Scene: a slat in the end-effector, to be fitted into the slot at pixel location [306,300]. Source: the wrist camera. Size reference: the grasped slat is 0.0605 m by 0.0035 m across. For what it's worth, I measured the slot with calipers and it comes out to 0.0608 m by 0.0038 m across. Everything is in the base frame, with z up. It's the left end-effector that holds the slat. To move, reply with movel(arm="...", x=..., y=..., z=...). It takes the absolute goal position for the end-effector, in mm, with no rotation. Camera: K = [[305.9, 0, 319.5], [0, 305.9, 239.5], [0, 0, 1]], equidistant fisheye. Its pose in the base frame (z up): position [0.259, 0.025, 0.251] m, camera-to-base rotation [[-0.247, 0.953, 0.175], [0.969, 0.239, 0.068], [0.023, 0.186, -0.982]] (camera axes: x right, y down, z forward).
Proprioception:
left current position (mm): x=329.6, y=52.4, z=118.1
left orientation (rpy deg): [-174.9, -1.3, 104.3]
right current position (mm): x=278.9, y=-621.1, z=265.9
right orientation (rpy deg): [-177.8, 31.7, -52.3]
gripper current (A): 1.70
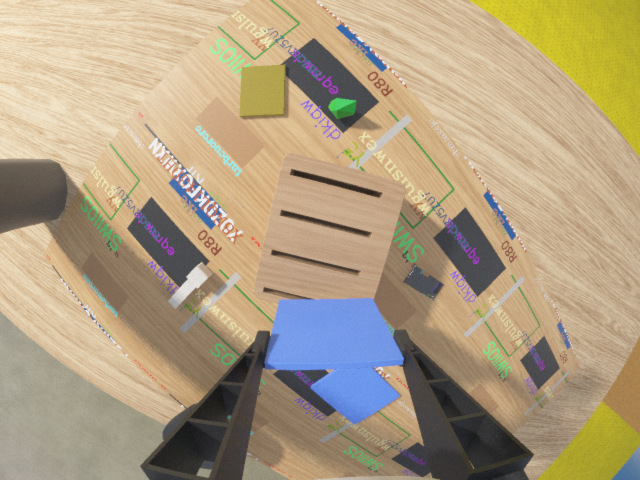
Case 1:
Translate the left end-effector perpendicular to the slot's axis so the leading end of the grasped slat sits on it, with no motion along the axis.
movel(arm="left", x=335.8, y=40.7, z=118.1)
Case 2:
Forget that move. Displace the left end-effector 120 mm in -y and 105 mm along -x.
movel(arm="left", x=224.6, y=-67.6, z=118.1)
